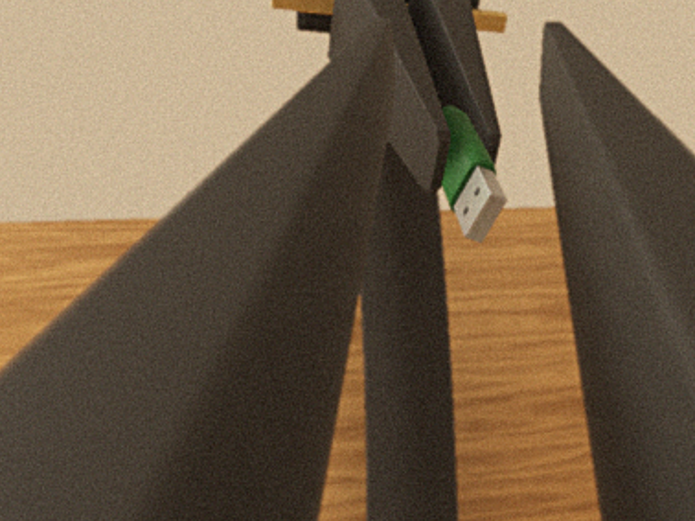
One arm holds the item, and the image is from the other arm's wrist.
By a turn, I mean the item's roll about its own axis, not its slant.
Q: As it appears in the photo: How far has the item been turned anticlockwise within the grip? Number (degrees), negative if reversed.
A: -18

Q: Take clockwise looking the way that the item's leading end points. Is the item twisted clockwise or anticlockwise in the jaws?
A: anticlockwise

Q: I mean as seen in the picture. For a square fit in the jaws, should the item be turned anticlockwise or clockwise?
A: anticlockwise

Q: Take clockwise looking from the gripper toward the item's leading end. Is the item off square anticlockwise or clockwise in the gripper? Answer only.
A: anticlockwise
